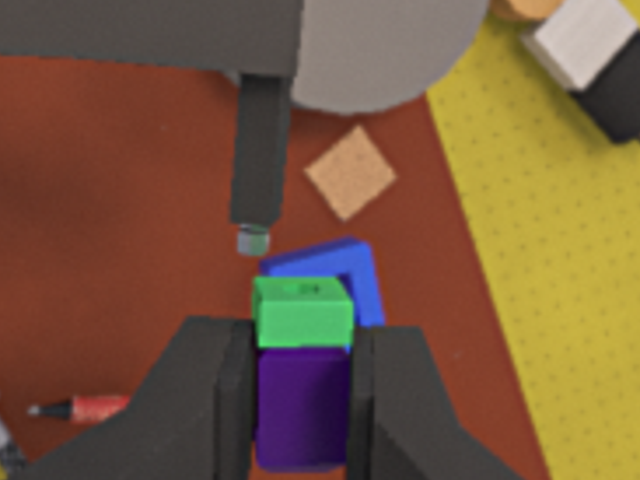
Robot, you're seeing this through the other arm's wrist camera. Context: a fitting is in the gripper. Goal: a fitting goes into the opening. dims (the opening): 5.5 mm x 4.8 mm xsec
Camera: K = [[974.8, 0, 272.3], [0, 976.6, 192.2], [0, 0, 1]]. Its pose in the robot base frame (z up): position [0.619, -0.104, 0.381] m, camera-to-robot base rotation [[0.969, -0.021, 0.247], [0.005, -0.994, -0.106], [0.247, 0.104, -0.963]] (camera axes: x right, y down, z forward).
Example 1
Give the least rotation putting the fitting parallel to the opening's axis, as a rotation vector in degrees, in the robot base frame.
[0, 0, 4]
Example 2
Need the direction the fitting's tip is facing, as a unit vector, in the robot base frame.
[-0.07, -1.00, -0.06]
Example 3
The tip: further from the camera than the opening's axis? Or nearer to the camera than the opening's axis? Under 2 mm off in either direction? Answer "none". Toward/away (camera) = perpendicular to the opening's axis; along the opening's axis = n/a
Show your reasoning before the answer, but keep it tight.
Tip at [252, 252], opening at [300, 288]
Gap along the axis ≈ 1.4 mm
Pushed straight in, it lands at [252, 261]
Its miss has a component of 25.9 px further from the camera
Scale that way ≈ 1.75 px/mm
Offset = 25.9 / 1.75 = 14.8 mm
Answer: Further
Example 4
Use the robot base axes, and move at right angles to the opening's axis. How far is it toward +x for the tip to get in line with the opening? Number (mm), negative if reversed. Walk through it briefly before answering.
Move to the right ≈ 6.9 mm, along [0.97, -0.02, 0.25]
Move further from the camera ≈ -14.8 mm, along [0.25, 0.06, -0.97]
x: 6.9 × 0.97 + -14.8 × 0.25 = 3.0 mm
Answer: +3.0
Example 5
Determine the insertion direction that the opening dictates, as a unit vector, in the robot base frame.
[0.00, -1.00, -0.06]
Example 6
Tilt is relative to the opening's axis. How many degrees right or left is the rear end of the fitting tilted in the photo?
4° right.
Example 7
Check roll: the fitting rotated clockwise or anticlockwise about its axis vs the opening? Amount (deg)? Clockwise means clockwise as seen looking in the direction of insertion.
Unclear from this view: probably between 30° clockwise and 21° anticlockwise. I'd look again from closer, or from another side.
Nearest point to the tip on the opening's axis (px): [301, 278]
